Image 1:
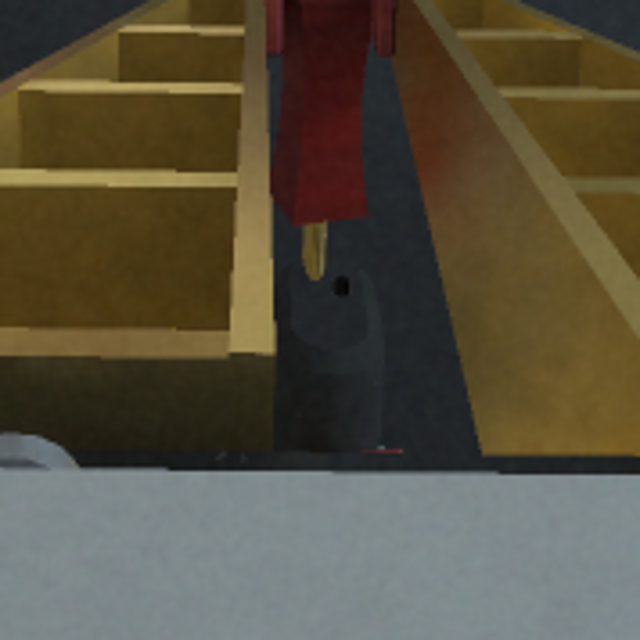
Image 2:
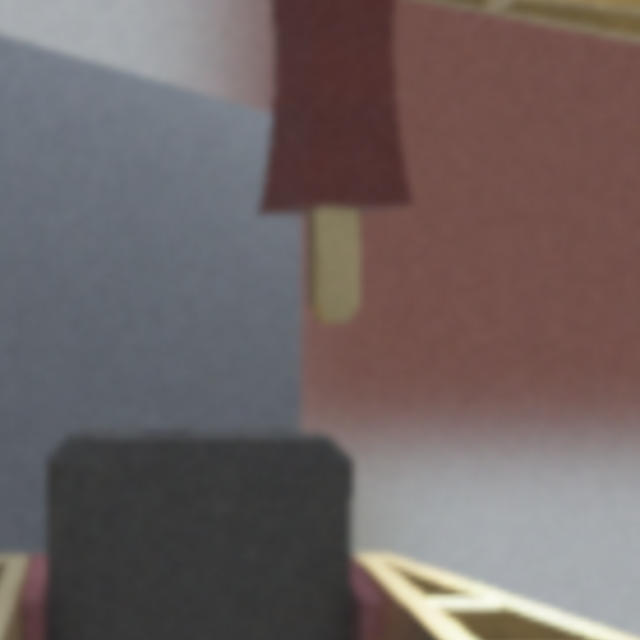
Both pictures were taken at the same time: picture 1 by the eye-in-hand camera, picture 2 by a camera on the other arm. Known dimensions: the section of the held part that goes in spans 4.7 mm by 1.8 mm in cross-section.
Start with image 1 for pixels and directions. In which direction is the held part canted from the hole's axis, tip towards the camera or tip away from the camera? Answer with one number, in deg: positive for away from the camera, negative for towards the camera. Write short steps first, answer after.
If it were straight, the held part would be seen about 59° from end-on
It's seen about 61° from end-on
Its tail end leans 61 - 59 = 2° away from the camera, so its tip points towards the camera
So: -2

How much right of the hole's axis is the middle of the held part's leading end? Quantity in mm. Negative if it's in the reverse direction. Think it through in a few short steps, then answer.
Tip at (313, 275), hole at (340, 285)
Gap along the axis ≈ 10.5 mm
Pushed straight in, it lands at (310, 347)
Its miss has a component of 27.9 px left
Scale that way ≈ 7.28 px/mm
Offset = 27.9 / 7.28 = 3.8 mm
So: -3.8

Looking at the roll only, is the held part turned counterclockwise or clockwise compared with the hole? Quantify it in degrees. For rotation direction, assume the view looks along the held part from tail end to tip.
18 deg counterclockwise

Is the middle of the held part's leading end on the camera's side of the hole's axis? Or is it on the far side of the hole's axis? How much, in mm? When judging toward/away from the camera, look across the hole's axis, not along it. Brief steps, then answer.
Image 1: tip at (313, 275), hole at (340, 285)
Image 2: tip at (334, 322), hole at (165, 432)
Let g be the gap along the axis, d the offset away from image 1's camera, and s the offset to the right in image 1
s ≈ -3.8 mm
In image 1 it looks 1.0 mm out along the axis: 0.86 g + 0.52 d + 0.01 s = 1.0
In image 2 it looks 15.0 mm across the axis (right is positive): -1.0 d + 0.07 s = 15.0
Solving: g = 10.4 mm, d = -15.3 mm
So: 15.3 mm to the camera's side
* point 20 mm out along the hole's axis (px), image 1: (345, 156)
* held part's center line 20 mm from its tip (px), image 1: (319, 128)
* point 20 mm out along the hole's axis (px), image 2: (167, 218)
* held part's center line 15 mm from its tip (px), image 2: (333, 153)
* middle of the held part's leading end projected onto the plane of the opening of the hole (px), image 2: (332, 438)
